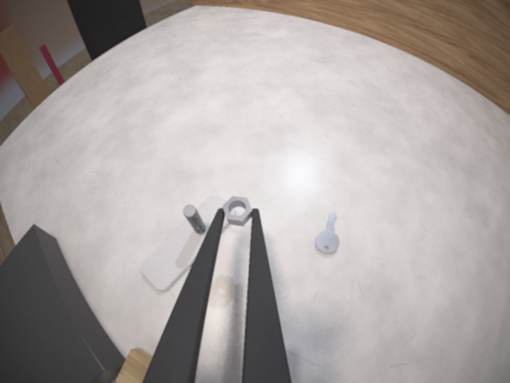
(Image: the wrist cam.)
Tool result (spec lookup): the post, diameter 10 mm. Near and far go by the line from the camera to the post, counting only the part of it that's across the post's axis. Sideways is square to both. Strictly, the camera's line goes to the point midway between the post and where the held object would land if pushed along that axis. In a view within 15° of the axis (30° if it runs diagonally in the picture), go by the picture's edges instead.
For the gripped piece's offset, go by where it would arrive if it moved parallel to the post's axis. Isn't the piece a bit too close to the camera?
Yes
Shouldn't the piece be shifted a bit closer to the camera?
No
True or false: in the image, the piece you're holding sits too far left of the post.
False
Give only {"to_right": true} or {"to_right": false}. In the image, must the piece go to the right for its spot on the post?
{"to_right": false}
